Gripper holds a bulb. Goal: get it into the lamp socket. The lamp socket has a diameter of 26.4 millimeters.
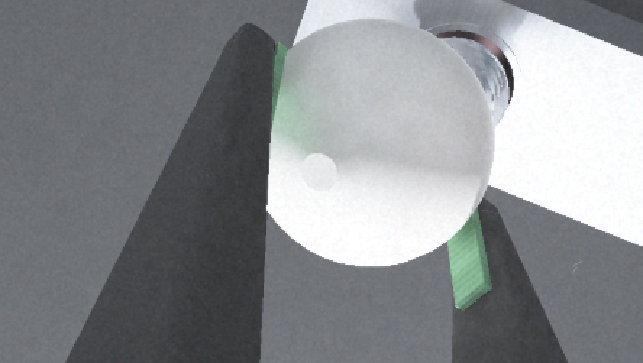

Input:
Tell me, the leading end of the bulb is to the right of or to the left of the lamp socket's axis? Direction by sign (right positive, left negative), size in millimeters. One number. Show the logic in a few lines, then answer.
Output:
Leading end at (456, 90), lamp socket at (457, 83)
Gap along the axis ≈ 4.5 mm
Pushed straight in, it lands at (457, 83)
Its miss has a component of 0.3 px left
Scale that way ≈ 4.24 px/mm
Offset = 0.3 / 4.24 = 0.1 mm
Answer: -0.1
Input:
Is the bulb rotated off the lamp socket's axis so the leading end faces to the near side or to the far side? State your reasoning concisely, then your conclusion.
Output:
Leading end at (456, 90)
50 mm back along its center line: (378, 136)
If it were straight, that would be at (440, 194)
The difference has a component of 41.2 px to the near side
At about 4.97 px/mm, that's 41.2 / 4.97 = 8.3 mm
Its tail end leans asin(8.3 / 50) = 10° that way, so its leading end points to the far side
Answer: far side
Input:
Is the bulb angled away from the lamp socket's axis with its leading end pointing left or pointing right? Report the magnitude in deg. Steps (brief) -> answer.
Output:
Leading end at (456, 90)
50 mm back along its center line: (378, 136)
If it were straight, that would be at (440, 194)
The difference has a component of 69.8 px left
At about 5.6 px/mm, that's 69.8 / 5.6 = 12.5 mm
Its tail end leans asin(12.5 / 50) = 14° that way, so its leading end points right
Answer: right, 14 degrees
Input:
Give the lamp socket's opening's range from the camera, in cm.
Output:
20.2 cm
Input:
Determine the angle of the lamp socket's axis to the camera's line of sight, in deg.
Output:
22 degrees
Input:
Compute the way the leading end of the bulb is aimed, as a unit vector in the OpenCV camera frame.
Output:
[0.37, -0.18, 0.91]
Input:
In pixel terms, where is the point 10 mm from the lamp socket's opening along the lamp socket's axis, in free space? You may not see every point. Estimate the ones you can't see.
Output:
(455, 99)
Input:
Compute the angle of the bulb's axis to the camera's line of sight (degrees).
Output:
19 degrees
